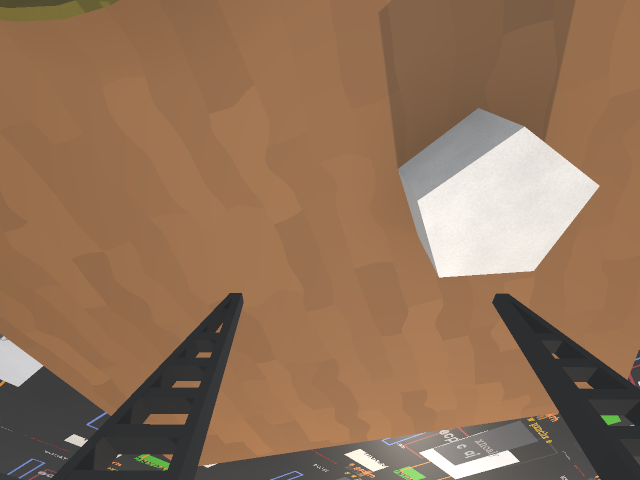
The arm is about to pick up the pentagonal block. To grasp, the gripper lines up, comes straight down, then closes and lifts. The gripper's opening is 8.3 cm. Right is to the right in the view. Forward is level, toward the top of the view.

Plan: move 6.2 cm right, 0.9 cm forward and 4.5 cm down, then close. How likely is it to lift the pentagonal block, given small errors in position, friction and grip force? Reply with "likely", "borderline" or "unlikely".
likely

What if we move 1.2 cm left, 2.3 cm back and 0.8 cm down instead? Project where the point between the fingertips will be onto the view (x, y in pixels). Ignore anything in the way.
[329, 326]

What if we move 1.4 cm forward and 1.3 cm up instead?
[378, 292]

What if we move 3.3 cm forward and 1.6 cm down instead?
[370, 186]

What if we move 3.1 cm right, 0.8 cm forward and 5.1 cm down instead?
[423, 207]
